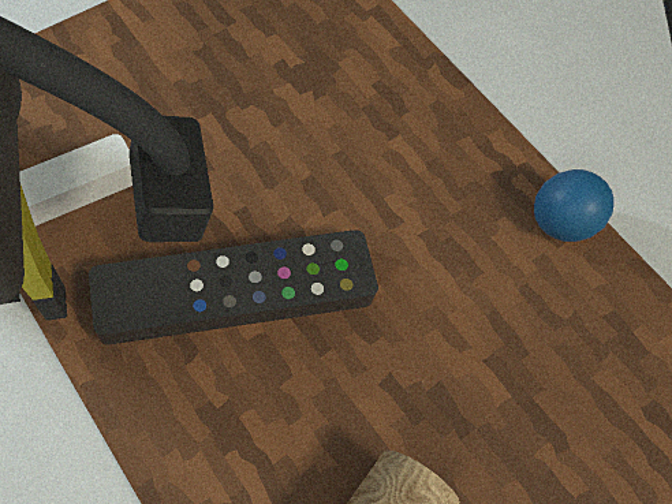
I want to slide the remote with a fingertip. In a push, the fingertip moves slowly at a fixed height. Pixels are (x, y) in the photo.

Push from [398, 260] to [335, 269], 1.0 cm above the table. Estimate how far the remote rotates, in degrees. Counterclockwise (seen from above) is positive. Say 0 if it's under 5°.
0

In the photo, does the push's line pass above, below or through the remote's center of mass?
Through it

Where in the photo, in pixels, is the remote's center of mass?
[233, 286]

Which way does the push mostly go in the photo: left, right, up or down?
left
